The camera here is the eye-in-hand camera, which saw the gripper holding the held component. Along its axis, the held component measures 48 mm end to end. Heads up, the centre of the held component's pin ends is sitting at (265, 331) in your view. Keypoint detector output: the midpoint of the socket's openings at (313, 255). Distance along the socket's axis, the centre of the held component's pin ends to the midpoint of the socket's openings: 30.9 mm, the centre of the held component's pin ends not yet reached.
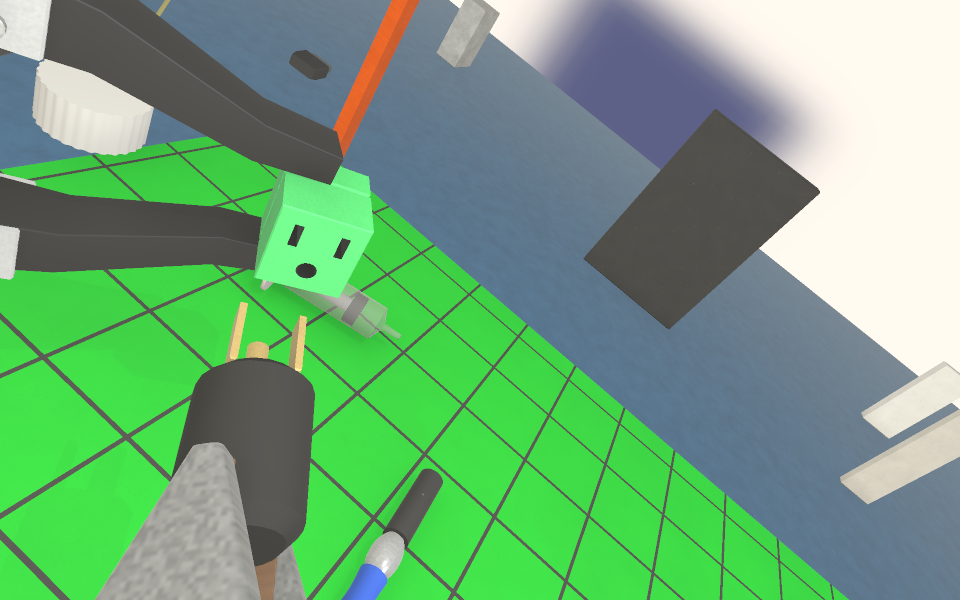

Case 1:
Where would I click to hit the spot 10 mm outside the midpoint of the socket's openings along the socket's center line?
(312, 280)
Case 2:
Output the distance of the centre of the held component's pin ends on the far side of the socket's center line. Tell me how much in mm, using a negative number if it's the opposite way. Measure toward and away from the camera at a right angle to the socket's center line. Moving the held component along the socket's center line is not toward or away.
-2.8
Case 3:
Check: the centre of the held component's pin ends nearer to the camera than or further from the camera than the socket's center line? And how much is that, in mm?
Nearer, 2.8 mm
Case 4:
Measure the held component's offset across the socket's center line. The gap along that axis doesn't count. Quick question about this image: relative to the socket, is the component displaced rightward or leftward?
It's displaced leftward.
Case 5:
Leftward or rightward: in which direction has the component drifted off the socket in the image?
Leftward
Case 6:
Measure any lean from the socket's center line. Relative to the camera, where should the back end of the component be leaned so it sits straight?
Toward the camera
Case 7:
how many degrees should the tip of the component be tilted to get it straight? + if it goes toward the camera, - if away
-1.9°
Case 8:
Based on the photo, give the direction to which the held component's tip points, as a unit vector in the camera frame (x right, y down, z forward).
[-0.13, -0.72, 0.68]
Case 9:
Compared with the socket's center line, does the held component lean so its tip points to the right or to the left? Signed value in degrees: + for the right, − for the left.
2.2
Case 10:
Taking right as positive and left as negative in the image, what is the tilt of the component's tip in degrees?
2.2°
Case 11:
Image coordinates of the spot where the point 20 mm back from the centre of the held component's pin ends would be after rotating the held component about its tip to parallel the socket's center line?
(257, 404)
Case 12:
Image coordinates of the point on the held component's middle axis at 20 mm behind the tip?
(253, 406)
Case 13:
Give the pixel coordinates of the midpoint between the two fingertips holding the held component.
(248, 494)
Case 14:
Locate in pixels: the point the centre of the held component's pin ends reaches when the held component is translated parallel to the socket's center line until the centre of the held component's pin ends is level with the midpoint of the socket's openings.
(274, 244)
